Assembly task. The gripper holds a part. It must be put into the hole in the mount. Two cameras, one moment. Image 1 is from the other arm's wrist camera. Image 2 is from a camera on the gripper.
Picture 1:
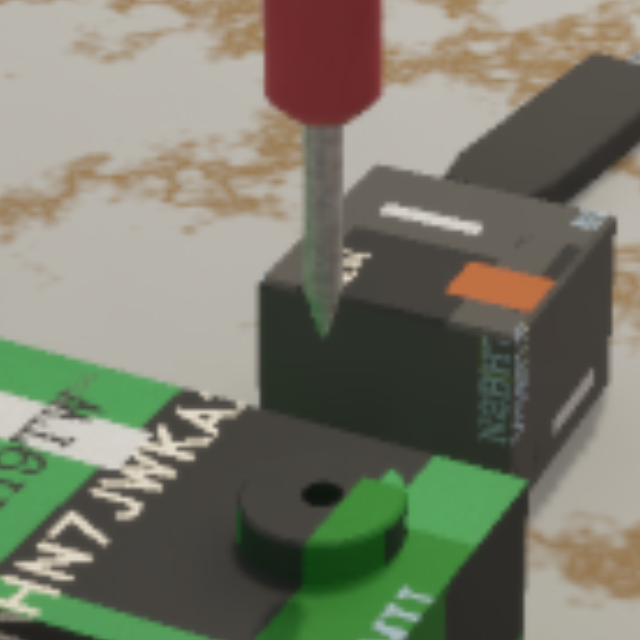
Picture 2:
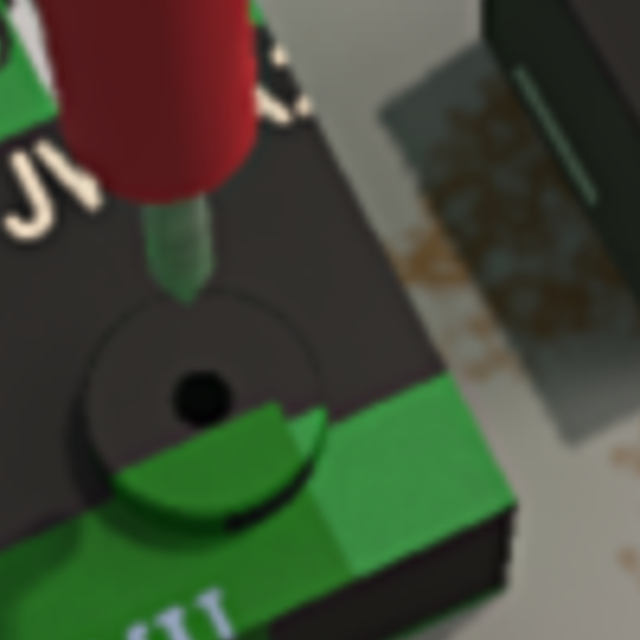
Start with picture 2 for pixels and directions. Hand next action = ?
It's lined up and straight, so slide it straight in.
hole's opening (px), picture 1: (322, 494)
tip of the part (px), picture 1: (323, 335)
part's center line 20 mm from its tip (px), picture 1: (323, 145)
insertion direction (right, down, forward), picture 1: [-0.06, 0.91, 0.40]
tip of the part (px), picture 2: (186, 298)
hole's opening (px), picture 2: (202, 399)
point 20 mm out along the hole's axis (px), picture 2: (184, 281)
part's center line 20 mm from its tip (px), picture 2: (166, 157)
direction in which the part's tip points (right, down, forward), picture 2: [0.00, 0.24, 0.97]
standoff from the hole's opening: 17.8 mm
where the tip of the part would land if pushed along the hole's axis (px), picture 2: (202, 401)
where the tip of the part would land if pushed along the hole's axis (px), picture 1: (323, 495)
